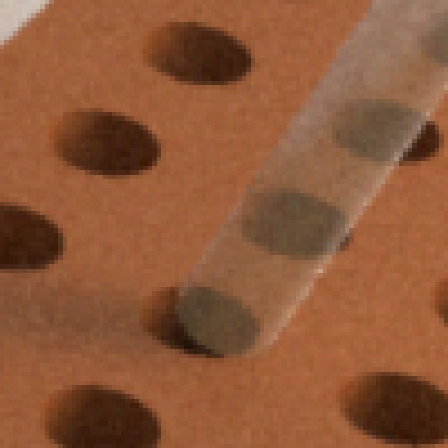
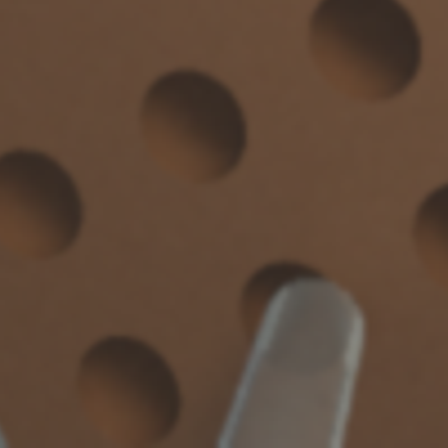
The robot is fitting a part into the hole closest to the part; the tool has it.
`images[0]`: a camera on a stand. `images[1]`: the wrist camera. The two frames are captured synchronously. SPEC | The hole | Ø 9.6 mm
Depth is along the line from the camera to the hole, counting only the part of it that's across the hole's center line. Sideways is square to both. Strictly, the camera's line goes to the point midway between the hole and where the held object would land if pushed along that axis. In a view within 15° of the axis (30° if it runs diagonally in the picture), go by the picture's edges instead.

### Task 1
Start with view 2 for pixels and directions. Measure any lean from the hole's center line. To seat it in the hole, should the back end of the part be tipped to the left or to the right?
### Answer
left
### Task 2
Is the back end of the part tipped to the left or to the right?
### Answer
right
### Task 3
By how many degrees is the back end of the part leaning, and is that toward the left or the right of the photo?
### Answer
6.3°, toward the right.
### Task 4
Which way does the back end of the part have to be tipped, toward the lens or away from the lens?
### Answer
Away from the lens
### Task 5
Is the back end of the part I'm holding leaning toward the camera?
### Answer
Yes.
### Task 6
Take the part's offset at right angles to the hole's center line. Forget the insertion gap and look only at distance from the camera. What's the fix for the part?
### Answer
Move it away from the camera.
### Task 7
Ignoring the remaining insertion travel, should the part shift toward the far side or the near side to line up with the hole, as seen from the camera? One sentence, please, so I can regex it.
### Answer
It should shift toward the far side.
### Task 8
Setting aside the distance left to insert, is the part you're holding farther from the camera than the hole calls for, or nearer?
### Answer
Nearer
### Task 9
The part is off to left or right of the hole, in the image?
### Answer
Right
